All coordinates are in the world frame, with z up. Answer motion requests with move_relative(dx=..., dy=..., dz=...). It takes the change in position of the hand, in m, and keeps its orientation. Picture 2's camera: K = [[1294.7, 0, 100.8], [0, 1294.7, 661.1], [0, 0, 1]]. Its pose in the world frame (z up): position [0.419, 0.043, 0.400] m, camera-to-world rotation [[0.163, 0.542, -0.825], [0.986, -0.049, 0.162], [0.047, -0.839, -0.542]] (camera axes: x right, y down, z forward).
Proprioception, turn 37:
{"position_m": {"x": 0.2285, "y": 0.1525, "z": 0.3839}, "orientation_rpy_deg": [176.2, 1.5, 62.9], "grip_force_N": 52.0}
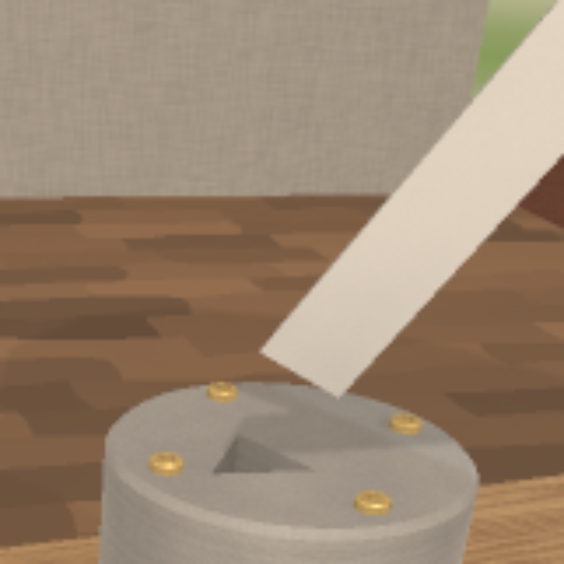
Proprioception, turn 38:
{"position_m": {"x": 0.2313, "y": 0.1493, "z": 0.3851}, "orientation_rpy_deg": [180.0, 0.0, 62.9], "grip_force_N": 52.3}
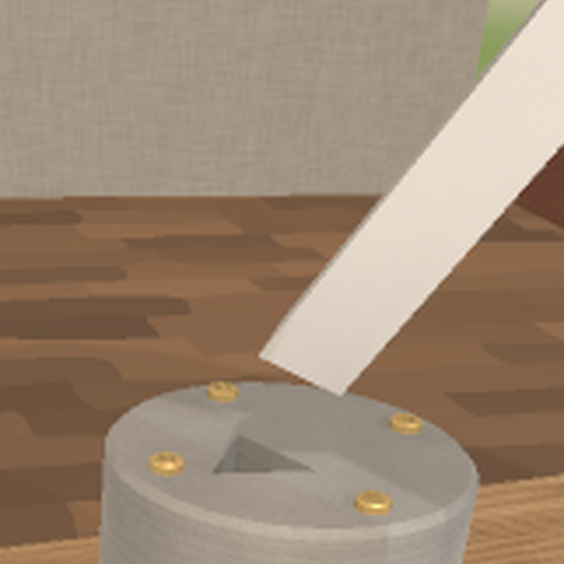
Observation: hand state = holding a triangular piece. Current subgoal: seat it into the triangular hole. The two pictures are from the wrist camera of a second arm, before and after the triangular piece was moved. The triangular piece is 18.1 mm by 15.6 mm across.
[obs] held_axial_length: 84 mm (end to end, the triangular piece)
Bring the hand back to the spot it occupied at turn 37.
move_relative(dx=-0.0028, dy=0.0032, dz=-0.0012)
